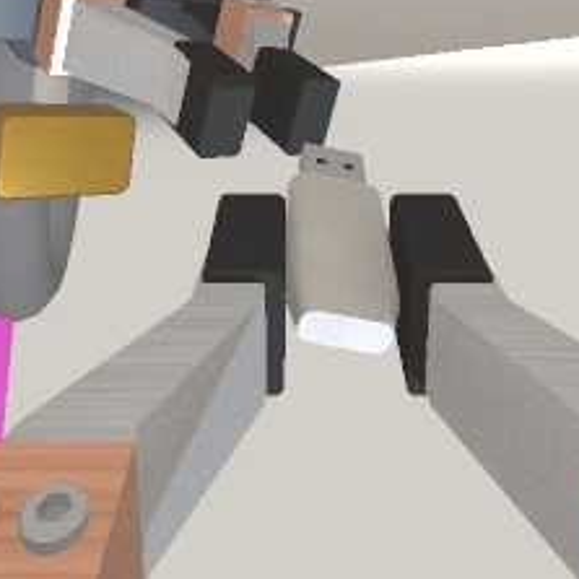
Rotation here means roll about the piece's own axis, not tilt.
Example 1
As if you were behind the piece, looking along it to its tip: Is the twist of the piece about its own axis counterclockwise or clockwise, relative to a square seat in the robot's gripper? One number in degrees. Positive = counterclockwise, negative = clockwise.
-14
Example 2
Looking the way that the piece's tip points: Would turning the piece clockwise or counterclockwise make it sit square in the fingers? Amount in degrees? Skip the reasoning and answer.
14° counterclockwise
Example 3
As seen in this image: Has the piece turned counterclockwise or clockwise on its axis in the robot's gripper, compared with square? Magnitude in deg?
14° clockwise
